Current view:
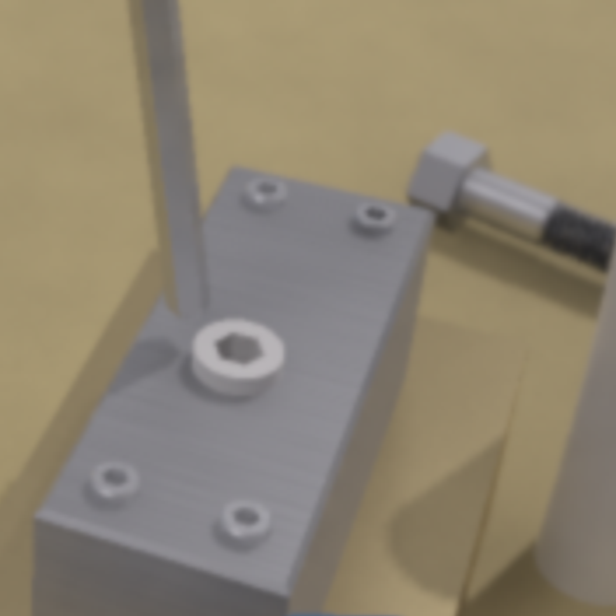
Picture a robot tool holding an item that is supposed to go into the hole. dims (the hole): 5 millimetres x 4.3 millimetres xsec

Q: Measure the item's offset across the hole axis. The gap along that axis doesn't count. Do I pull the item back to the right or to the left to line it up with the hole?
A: right
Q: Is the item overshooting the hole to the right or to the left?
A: left
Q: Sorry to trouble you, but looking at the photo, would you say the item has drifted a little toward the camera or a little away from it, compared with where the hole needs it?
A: away
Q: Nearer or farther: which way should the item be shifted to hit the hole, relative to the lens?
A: Nearer
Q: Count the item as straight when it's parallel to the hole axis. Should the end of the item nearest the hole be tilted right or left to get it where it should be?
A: left
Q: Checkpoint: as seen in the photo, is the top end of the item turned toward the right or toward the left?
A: left
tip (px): (188, 306)
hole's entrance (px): (239, 348)
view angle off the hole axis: 50.4 degrees
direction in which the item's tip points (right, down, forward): [0.18, 0.80, 0.57]
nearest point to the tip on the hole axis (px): (240, 336)
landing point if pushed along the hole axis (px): (187, 318)
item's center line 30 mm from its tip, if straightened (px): (212, 38)
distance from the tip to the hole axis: 6.4 mm
